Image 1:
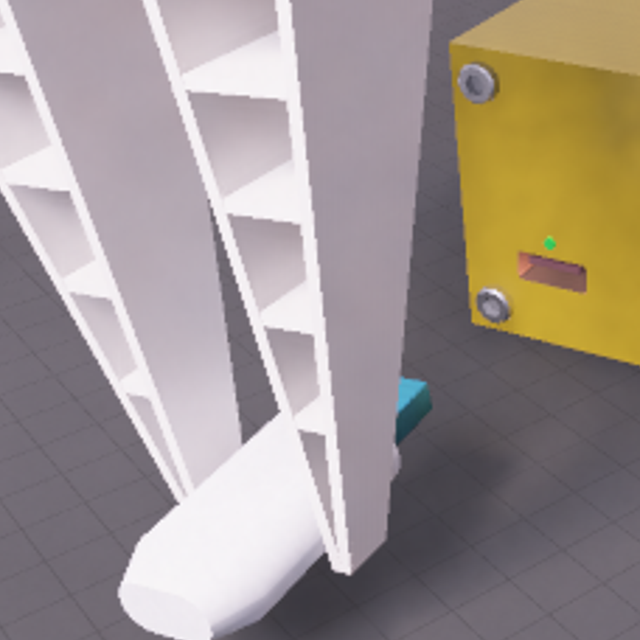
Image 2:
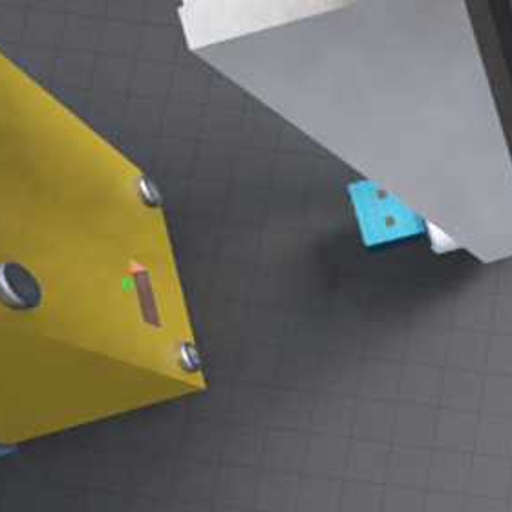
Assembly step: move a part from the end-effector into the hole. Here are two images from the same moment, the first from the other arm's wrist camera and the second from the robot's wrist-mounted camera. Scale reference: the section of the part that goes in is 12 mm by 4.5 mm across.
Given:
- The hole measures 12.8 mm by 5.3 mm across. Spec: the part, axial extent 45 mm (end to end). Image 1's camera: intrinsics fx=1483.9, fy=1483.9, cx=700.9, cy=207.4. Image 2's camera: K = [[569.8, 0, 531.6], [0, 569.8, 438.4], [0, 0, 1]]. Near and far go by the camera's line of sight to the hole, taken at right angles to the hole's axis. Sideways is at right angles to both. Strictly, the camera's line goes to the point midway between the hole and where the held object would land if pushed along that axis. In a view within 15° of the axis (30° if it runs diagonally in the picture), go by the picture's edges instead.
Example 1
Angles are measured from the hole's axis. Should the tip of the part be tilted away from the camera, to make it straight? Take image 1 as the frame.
Yes
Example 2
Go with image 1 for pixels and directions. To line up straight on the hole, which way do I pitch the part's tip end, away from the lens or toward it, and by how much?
Away from the lens, 2.1°
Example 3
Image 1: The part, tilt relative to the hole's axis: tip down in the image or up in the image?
Up
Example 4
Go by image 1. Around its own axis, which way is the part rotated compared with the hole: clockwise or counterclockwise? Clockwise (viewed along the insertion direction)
Counterclockwise
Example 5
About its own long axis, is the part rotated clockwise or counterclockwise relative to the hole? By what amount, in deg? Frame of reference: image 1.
5.3° counterclockwise
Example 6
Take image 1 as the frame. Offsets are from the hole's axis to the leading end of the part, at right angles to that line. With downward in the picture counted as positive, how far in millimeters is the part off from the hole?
-2.8 mm
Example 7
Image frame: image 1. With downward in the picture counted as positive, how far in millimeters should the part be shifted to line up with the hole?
+2.8 mm
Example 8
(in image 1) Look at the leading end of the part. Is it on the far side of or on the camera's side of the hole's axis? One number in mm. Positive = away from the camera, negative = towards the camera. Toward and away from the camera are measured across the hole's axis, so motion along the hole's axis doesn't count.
-3.6
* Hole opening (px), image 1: (552, 272)
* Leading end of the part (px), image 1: (394, 388)
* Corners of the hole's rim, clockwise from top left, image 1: (517, 250), (586, 266), (587, 294), (518, 278)
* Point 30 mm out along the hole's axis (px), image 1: (450, 365)
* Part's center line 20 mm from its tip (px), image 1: (304, 477)
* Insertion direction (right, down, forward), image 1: [0.41, -0.41, 0.81]
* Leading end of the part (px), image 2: (358, 220)
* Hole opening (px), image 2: (145, 294)
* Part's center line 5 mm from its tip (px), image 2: (384, 213)
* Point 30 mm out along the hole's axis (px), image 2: (297, 252)
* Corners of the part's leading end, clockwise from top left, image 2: (346, 184), (351, 195), (369, 255), (364, 246)
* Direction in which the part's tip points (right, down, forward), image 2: [-0.95, 0.28, -0.09]
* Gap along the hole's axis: 43.8 mm
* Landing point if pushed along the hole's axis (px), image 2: (128, 284)
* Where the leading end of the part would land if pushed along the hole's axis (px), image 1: (553, 248)
